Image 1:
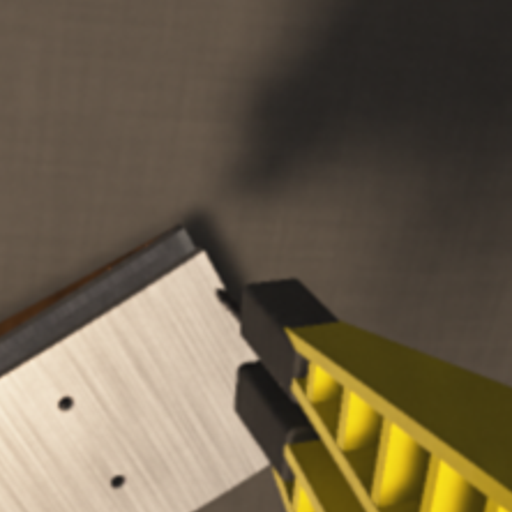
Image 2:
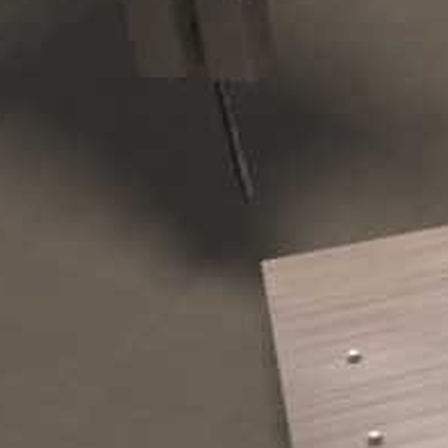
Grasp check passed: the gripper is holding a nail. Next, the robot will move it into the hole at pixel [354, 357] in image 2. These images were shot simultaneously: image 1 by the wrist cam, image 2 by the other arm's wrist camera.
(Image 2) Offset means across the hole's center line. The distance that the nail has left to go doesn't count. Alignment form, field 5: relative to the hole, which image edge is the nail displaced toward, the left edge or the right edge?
Left edge

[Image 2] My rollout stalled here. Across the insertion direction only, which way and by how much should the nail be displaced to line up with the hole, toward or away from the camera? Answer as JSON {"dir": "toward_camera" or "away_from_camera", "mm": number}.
{"dir": "toward_camera", "mm": 29}

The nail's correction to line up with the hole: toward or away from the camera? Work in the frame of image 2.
Toward

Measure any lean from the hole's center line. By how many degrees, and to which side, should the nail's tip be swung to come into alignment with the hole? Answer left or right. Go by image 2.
2 degrees, left

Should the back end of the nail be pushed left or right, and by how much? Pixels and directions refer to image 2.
Right, 2°

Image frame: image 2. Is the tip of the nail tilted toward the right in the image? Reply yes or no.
yes
